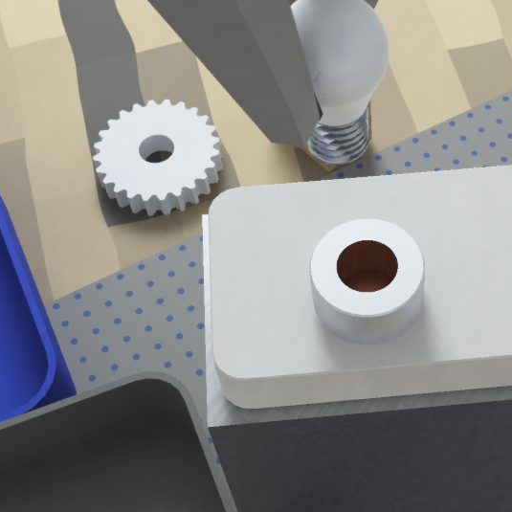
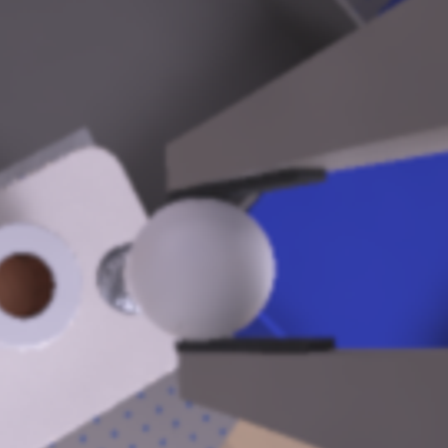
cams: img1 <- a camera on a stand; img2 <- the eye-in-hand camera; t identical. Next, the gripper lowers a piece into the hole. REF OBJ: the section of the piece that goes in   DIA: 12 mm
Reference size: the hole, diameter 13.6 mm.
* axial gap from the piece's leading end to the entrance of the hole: 40.4 mm
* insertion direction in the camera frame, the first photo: [0.00, 0.47, 0.88]
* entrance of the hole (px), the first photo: (367, 265)
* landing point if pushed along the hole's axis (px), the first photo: (346, 256)
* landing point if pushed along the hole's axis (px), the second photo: (48, 288)
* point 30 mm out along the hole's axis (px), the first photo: (363, 184)
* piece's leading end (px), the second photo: (128, 278)
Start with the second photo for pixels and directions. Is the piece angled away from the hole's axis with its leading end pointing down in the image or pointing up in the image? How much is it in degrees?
0 degrees
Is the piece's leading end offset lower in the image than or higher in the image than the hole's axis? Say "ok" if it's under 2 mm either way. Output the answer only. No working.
ok
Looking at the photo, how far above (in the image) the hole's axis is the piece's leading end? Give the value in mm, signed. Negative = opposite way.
-1.3
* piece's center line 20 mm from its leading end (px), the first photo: (332, 69)
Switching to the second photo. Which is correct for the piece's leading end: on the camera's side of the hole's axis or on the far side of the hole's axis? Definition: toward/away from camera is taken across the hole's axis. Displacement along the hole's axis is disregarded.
far side
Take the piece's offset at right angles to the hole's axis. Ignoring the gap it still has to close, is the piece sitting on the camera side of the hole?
No
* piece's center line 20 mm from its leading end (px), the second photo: (183, 271)
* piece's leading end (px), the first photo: (338, 141)
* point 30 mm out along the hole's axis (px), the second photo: (76, 277)
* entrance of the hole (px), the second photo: (23, 285)
